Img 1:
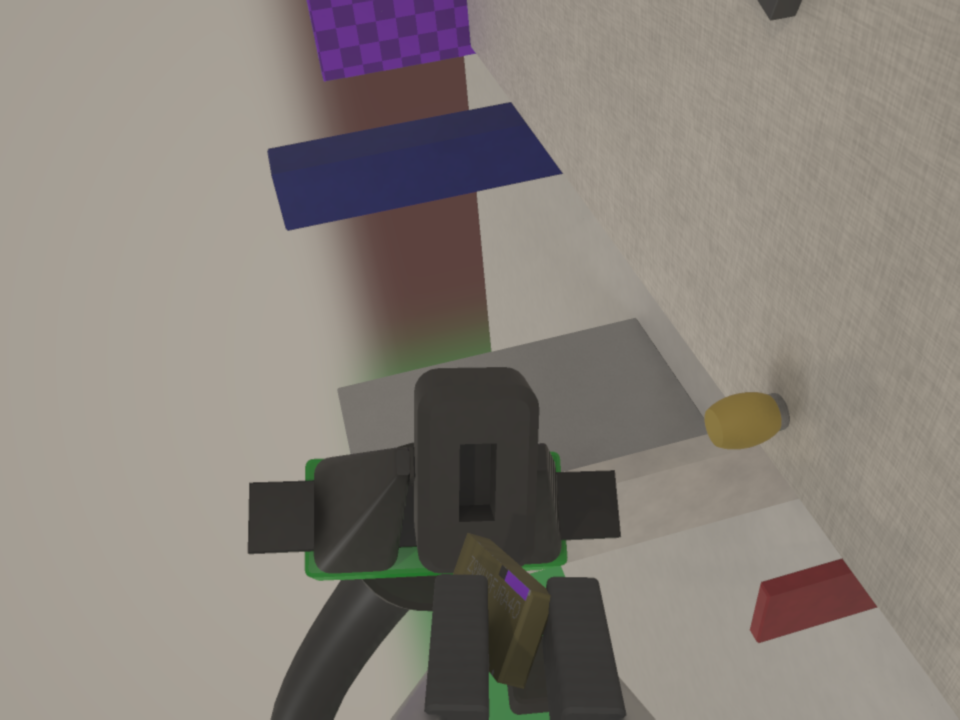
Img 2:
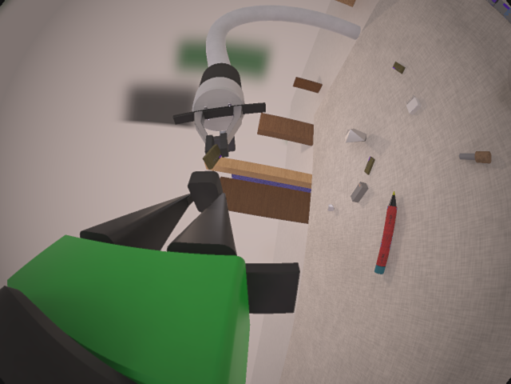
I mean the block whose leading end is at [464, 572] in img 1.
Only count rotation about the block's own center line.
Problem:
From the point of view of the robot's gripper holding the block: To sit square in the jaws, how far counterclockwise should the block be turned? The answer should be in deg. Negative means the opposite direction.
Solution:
19

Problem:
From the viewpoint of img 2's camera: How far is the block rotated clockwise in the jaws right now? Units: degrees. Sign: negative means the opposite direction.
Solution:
-19

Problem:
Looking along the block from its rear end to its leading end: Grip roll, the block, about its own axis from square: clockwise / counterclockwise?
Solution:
Clockwise

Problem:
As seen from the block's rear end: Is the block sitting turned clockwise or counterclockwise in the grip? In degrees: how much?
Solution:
19° clockwise

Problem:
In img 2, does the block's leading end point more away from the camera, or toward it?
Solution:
Toward
